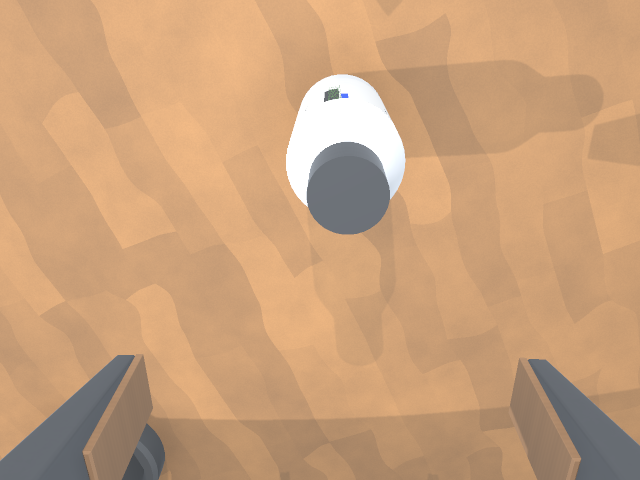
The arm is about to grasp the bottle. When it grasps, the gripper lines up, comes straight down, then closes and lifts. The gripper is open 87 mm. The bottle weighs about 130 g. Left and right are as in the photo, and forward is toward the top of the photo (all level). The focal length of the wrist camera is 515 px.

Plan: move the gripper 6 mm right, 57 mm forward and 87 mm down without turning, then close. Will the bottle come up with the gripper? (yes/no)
no

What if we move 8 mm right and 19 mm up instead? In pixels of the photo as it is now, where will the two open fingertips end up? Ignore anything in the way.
(157, 443) and (582, 448)

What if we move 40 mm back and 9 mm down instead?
(178, 472) and (481, 476)

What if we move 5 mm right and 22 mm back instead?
(180, 447) and (519, 452)

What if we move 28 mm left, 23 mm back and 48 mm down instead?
(122, 339) and (374, 342)

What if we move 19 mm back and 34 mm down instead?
(190, 355) and (466, 358)
